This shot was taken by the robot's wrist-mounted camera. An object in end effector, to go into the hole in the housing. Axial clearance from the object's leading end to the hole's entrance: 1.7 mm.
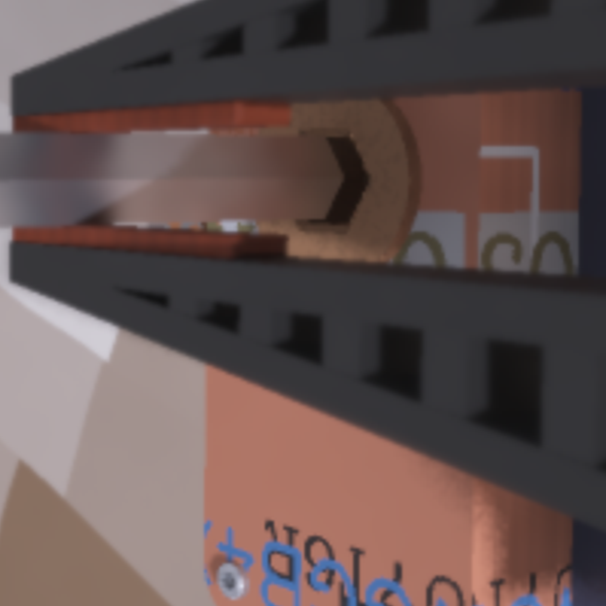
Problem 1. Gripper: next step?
It's lined up and straight, so push it straight in.
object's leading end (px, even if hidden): (311, 177)
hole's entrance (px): (323, 180)
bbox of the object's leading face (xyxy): [282, 141, 340, 212]
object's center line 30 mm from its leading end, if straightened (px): (76, 177)
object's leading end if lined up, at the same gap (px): (311, 180)
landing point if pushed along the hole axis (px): (323, 177)
